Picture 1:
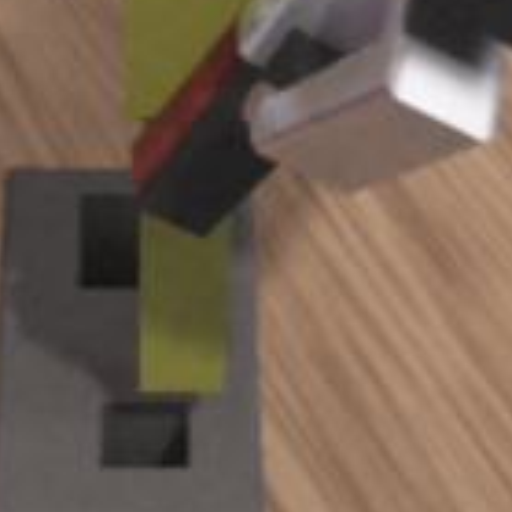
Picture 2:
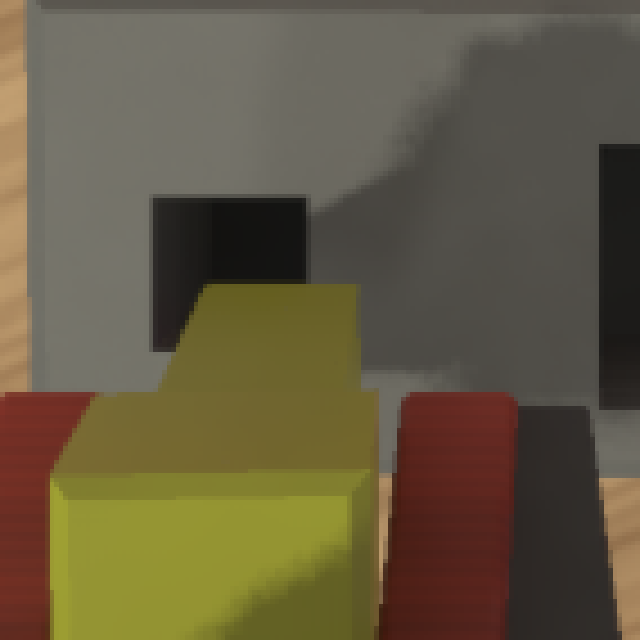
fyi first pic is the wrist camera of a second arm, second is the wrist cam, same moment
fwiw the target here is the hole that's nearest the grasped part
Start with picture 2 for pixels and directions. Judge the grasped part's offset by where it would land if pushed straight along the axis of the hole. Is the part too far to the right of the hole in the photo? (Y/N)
Y
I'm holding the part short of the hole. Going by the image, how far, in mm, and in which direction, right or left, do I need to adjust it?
5.1 mm, left
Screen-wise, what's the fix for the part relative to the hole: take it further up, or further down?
Take it further up on the screen.
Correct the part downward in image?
No
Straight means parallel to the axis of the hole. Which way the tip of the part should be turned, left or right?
It should be turned to the right.
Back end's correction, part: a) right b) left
b
